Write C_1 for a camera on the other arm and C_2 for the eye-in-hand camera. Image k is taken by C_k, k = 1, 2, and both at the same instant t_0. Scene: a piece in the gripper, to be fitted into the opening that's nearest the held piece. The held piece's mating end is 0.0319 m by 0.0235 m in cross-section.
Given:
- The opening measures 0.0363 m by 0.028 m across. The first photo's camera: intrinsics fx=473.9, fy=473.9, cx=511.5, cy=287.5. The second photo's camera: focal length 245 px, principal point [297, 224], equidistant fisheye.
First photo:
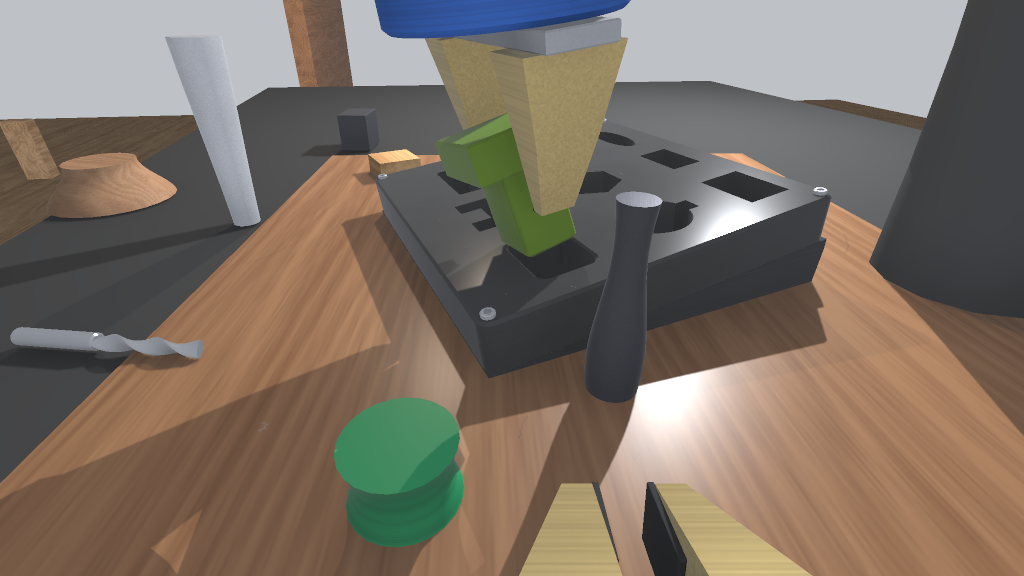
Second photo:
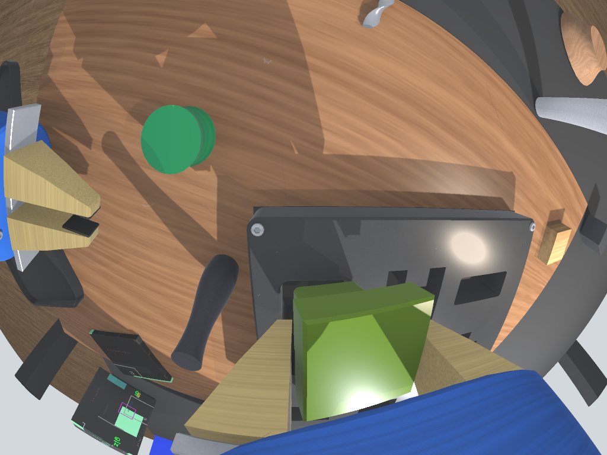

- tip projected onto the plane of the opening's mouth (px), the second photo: [323, 299]
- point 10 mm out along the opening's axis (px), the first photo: [548, 230]
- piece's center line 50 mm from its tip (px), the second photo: [370, 367]
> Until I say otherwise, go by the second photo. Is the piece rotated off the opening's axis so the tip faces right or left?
left
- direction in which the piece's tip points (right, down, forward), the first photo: [0.31, 0.85, 0.43]
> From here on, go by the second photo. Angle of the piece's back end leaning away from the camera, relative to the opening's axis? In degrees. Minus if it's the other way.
-6.1
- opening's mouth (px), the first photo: [549, 251]
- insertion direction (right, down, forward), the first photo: [0.11, 0.83, 0.55]
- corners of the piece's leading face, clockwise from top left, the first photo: [503, 241], [543, 222], [575, 236], [531, 257]
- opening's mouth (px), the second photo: [315, 304]
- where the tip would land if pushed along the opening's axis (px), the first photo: [538, 249]
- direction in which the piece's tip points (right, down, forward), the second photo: [-0.20, -0.13, 0.97]
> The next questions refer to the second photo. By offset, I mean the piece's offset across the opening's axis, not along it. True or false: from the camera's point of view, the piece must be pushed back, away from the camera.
True
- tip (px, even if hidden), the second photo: [325, 305]
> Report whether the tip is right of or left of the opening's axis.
right
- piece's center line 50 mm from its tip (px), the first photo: [500, 124]
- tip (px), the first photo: [537, 239]
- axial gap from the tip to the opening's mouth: 5.3 mm
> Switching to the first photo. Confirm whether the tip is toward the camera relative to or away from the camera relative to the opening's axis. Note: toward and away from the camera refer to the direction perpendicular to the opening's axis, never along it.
away
